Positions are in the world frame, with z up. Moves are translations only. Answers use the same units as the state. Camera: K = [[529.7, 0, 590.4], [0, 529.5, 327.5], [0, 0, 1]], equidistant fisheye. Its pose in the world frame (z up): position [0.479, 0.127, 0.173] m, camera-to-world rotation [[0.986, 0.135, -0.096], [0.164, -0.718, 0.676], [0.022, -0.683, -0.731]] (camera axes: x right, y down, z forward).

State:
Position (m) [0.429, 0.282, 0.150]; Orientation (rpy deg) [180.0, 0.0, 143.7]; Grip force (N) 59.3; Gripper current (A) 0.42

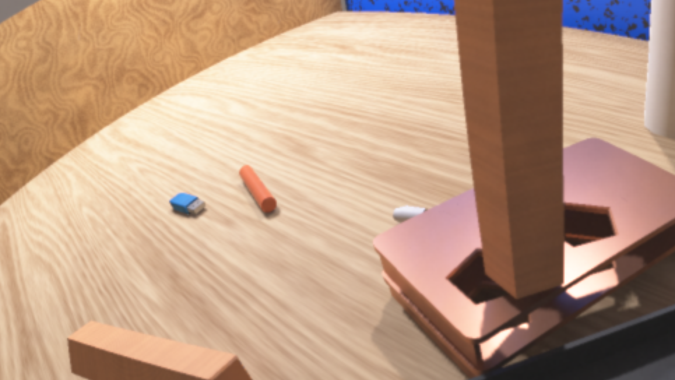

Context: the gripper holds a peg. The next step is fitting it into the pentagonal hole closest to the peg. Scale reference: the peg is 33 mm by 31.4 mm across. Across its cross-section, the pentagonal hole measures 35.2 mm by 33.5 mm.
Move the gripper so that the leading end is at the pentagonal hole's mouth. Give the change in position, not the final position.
[-0.018, 0.003, -0.006]
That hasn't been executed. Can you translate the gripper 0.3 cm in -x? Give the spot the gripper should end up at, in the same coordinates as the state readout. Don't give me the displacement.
[0.426, 0.282, 0.150]
